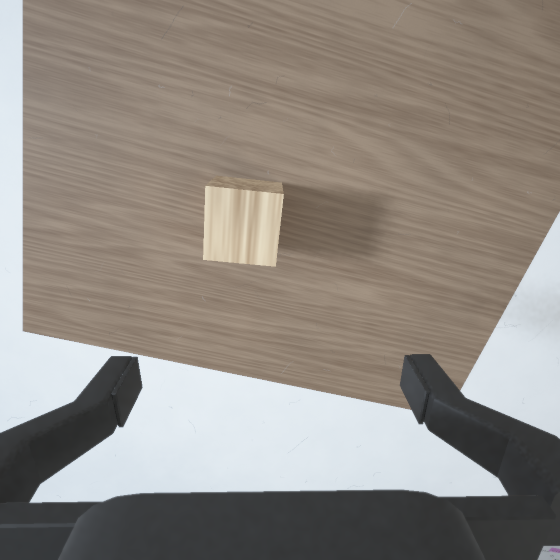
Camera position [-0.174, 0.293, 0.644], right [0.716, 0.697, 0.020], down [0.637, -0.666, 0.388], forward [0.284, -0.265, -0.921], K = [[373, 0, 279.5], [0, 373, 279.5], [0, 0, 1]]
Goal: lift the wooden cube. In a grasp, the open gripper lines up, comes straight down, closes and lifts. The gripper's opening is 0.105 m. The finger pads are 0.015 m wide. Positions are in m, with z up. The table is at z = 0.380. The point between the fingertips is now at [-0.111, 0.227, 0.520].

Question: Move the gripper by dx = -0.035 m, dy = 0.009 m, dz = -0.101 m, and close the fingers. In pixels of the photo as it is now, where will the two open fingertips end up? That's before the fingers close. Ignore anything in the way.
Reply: [155, 228] and [325, 228]

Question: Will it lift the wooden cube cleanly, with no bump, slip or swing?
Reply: Yes

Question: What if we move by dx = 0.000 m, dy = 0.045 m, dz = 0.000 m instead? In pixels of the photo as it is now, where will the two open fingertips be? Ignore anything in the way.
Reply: [214, 297] and [496, 297]

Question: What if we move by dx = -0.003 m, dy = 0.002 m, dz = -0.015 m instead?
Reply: [148, 343] and [390, 342]

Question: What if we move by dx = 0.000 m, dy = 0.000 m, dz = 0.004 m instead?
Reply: [137, 378] and [405, 376]

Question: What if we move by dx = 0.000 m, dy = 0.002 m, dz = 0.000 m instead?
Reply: [143, 368] and [405, 366]
